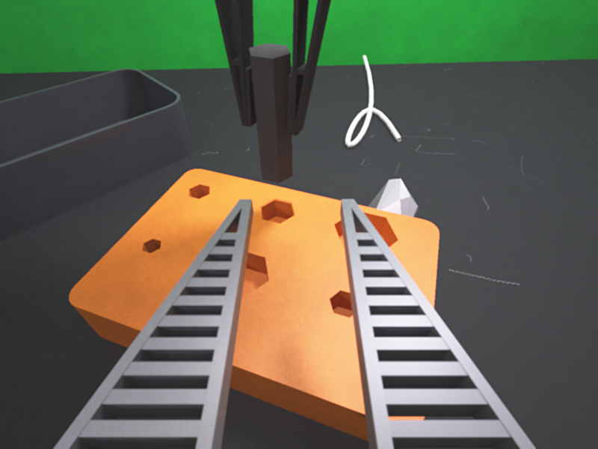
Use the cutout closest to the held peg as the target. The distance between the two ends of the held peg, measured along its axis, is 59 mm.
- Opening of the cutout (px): [277, 210]
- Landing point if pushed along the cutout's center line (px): [278, 209]
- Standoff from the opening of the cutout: 26.2 mm
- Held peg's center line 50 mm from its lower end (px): [271, 74]
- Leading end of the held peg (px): [276, 172]
